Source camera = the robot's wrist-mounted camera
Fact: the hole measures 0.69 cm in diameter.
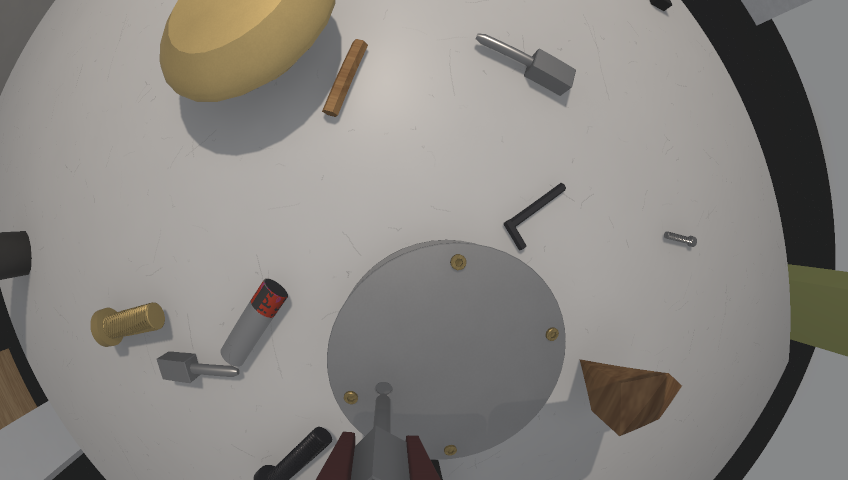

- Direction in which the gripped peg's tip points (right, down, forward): [-0.10, -0.06, 0.99]
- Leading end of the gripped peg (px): (383, 396)
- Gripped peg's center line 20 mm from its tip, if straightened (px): (382, 422)
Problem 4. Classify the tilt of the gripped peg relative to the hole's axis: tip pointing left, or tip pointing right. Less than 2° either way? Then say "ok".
ok
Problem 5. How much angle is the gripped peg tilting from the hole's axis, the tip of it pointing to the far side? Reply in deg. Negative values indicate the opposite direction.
-1
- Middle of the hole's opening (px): (383, 389)
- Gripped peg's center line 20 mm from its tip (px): (382, 423)
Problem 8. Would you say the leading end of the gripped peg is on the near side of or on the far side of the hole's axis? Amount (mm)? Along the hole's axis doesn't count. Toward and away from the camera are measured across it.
Far side, 2.9 mm
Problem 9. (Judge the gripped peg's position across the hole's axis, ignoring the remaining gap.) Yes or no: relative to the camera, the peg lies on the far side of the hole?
Yes
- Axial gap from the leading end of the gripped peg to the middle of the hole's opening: 1.4 mm
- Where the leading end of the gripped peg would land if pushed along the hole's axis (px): (383, 394)
